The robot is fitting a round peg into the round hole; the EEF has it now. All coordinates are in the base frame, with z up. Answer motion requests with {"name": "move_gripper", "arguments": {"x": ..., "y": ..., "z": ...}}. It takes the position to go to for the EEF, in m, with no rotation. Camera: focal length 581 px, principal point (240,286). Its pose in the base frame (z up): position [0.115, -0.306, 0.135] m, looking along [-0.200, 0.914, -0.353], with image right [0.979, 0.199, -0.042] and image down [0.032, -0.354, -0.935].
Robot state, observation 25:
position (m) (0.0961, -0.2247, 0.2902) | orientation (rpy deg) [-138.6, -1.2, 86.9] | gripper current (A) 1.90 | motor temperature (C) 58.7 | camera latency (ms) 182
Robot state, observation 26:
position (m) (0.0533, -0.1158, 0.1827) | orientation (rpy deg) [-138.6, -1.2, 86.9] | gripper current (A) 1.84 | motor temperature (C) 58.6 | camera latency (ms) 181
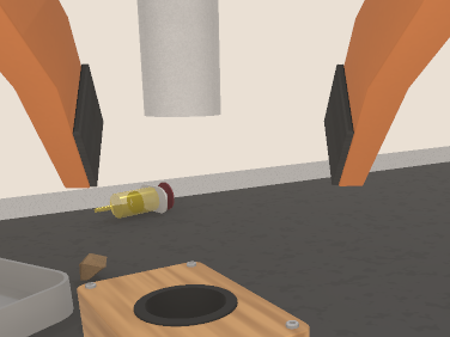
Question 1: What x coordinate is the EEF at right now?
0.0533
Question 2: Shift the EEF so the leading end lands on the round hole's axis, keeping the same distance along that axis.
{"name": "move_gripper", "arguments": {"x": 0.0492, "y": -0.1160, "z": 0.1827}}
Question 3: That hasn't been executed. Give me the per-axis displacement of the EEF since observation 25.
(-0.0428, 0.1089, -0.1075)
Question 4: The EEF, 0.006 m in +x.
{"name": "move_gripper", "arguments": {"x": 0.0593, "y": -0.1158, "z": 0.1827}}
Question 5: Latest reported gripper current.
1.84 A
